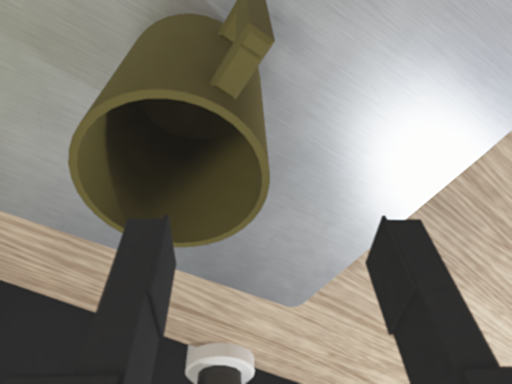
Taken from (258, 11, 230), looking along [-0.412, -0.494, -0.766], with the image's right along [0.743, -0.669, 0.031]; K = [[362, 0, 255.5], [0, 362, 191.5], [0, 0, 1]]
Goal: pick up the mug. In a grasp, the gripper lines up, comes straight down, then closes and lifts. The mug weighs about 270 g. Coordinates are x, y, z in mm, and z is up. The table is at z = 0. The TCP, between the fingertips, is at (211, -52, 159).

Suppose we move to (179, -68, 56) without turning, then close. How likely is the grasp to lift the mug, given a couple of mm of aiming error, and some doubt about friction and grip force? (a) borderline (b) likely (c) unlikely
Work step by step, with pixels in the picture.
Open fingertips: (184, 144) and (287, 145)
Their height above the table: 56 mm
Way in: clear.
The fingers overlap it by 48 mm from their tips.
Width at the pads: 10 mm
Once gripped, the pads press on it about 10° from head-on.
Weight: about 270 g
Center of mass: (192, 108), 40 mm horizontally from the middle of where it's gripped
The pads can hold that.
Answer: b

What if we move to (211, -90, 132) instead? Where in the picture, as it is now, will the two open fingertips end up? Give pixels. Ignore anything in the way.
(257, 236) and (401, 236)

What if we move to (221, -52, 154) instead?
(198, 209) and (396, 210)

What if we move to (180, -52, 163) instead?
(106, 297) and (290, 295)

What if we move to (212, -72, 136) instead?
(226, 219) and (384, 219)
